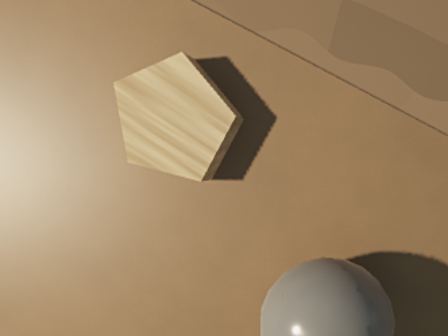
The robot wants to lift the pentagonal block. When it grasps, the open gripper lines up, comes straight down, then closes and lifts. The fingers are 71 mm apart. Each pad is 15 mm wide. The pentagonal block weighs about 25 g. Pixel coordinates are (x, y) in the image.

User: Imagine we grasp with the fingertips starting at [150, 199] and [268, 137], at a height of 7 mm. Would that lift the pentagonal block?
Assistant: No.
